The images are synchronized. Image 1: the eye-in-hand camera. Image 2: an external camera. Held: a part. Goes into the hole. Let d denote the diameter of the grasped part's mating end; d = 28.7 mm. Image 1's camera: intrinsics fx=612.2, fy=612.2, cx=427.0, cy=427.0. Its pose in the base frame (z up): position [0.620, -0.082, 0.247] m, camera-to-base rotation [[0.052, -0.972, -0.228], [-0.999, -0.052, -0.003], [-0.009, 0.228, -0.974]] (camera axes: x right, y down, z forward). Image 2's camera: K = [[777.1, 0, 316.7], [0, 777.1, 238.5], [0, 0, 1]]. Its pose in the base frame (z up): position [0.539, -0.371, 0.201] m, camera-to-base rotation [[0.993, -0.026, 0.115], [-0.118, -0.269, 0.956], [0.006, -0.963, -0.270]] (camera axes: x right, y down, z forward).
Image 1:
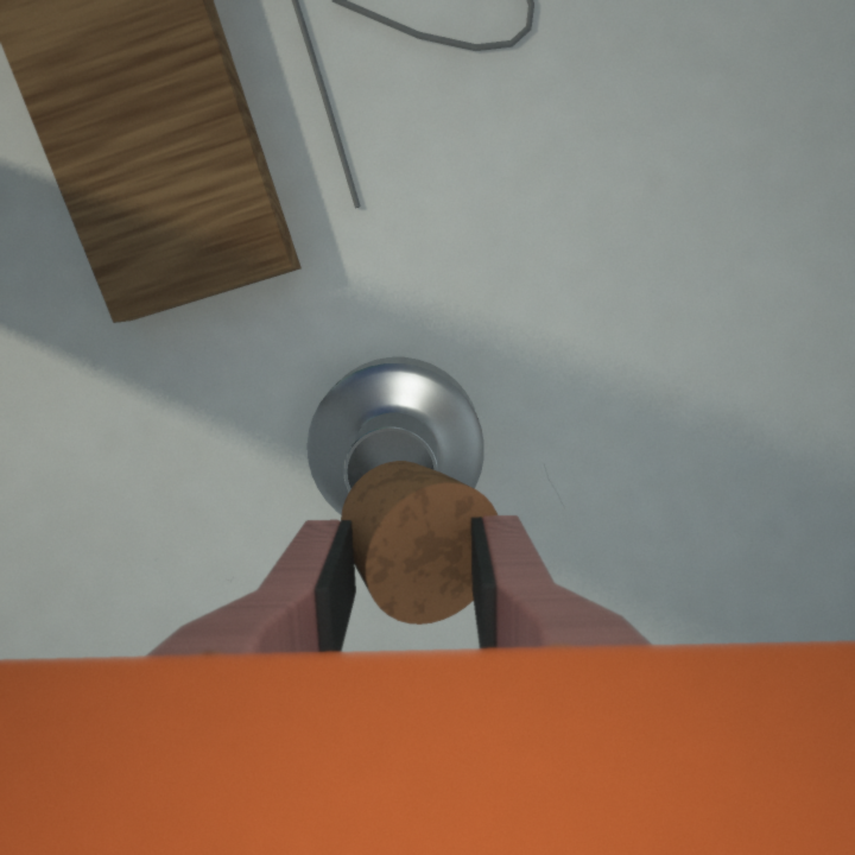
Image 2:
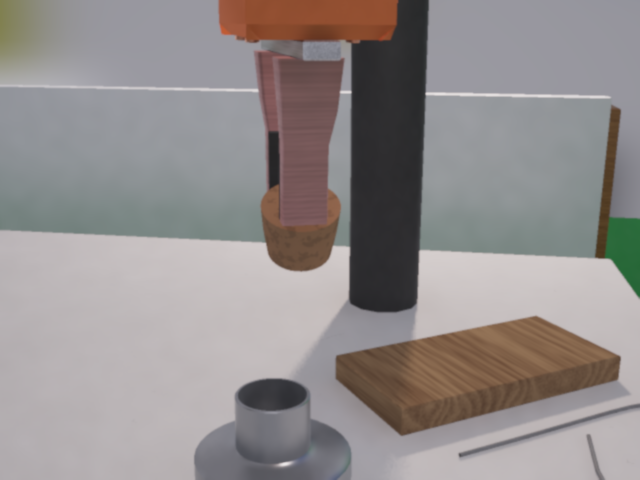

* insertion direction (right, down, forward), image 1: [0.01, -0.23, 0.97]
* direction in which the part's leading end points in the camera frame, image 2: [-0.04, 0.74, 0.67]
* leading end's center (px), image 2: [299, 249]
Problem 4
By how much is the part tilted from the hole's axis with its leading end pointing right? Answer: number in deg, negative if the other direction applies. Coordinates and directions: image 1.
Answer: -26.1
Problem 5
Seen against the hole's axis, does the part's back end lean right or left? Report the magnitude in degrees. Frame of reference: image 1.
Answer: right, 26.1°
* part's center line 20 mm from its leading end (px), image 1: [431, 549]
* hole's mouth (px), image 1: [390, 473]
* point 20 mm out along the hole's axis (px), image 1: [386, 492]
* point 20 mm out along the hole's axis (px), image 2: [272, 350]
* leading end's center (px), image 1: [393, 513]
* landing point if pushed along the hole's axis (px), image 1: [405, 442]
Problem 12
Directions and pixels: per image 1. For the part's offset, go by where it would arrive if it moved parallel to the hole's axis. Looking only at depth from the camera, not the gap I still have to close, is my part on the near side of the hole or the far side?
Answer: It's on the near side.
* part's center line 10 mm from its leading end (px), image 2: [300, 230]
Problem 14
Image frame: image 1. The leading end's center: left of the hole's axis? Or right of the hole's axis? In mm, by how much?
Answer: right, 3.0 mm
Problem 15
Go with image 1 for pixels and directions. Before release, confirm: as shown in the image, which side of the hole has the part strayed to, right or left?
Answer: Right
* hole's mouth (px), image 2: [272, 394]
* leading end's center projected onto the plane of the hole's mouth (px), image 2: [299, 398]
